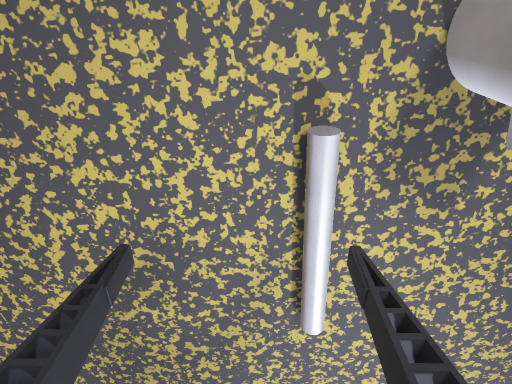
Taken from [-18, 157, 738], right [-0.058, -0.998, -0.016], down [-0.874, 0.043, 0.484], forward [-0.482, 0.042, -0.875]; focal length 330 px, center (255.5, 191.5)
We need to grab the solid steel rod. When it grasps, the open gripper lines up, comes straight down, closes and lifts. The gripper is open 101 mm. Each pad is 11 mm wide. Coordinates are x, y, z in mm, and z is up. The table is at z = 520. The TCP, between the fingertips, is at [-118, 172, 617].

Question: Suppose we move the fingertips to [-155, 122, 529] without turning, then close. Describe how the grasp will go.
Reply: It's held firmly, and lifts cleanly.

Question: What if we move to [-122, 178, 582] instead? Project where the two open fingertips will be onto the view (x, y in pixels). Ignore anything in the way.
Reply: [145, 219] and [322, 220]
